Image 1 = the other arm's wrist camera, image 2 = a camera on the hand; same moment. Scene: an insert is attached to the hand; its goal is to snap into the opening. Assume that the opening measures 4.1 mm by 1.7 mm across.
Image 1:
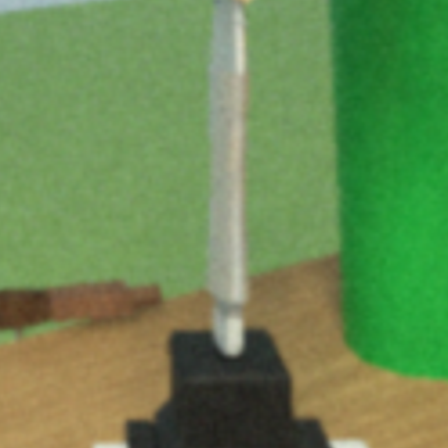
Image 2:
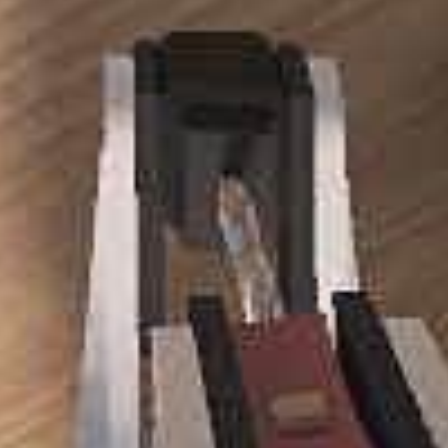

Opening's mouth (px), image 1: (227, 350)
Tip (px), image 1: (227, 349)
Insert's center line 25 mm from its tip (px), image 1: (228, 36)
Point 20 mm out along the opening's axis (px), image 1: (217, 101)
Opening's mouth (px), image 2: (230, 191)
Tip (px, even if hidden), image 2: (231, 194)
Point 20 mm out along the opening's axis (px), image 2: (249, 302)
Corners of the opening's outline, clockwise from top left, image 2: (220, 168), (240, 168), (240, 215), (221, 214)
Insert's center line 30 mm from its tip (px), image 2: (281, 371)
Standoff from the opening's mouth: 0.2 mm
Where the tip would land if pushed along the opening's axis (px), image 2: (230, 193)
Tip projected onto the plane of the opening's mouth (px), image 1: (227, 351)

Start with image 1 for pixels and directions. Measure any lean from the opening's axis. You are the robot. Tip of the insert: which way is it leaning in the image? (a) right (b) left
b

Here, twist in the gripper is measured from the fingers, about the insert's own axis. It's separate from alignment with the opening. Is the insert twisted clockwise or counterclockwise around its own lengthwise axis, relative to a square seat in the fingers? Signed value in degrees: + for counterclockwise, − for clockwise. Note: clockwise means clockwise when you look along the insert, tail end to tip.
7.3

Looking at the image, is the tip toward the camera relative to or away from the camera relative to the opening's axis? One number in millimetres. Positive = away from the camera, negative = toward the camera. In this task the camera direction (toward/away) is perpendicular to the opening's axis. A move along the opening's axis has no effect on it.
-0.2

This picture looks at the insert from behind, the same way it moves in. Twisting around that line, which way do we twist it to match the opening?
Clockwise.
